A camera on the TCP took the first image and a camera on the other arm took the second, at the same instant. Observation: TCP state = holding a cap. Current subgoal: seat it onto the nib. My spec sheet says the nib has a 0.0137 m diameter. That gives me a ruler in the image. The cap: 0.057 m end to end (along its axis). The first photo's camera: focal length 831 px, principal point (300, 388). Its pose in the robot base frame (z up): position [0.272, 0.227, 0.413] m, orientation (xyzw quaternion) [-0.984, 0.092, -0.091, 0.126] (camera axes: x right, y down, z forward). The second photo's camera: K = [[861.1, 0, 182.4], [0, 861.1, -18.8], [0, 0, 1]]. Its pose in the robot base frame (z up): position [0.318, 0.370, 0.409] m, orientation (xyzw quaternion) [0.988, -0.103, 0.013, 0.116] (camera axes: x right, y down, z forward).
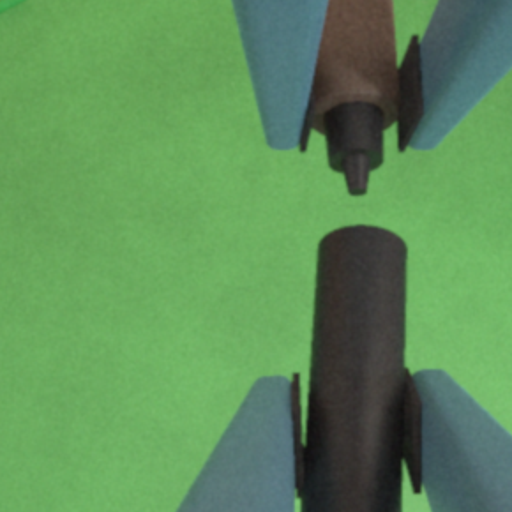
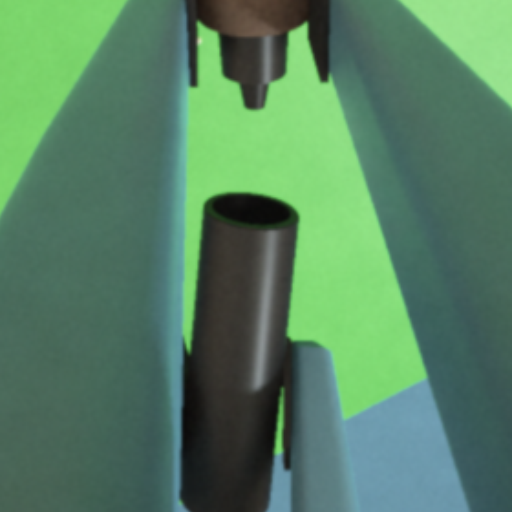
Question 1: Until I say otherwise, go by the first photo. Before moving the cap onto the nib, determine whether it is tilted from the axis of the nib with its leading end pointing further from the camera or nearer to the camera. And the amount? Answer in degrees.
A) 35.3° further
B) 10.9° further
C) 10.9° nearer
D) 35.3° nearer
B
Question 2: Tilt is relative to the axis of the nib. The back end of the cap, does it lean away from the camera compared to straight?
No
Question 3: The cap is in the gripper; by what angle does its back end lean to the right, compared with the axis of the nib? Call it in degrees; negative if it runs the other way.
-5.0
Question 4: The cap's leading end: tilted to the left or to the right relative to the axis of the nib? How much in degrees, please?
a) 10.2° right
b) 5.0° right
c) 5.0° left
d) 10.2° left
b
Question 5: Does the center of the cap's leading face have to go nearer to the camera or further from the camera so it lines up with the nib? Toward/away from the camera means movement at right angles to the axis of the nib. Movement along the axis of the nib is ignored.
further
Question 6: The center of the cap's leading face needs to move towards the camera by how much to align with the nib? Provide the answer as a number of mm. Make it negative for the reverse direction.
-9.4
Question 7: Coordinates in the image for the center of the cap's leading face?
(362, 248)
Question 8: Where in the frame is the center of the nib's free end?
(357, 192)
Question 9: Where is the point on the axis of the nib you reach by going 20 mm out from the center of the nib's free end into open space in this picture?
(362, 280)
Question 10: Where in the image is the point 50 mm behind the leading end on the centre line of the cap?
(351, 489)
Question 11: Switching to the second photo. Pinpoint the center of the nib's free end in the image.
(254, 106)
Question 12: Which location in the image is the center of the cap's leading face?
(251, 209)
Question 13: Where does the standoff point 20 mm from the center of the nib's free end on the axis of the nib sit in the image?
(256, 198)
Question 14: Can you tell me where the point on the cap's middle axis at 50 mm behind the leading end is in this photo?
(227, 456)
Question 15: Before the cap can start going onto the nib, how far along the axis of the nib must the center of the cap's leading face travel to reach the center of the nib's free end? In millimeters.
16.6 mm
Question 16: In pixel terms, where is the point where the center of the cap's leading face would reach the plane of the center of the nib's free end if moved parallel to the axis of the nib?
(249, 128)
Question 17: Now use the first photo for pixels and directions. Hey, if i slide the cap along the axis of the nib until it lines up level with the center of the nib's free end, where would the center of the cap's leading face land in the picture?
(358, 172)
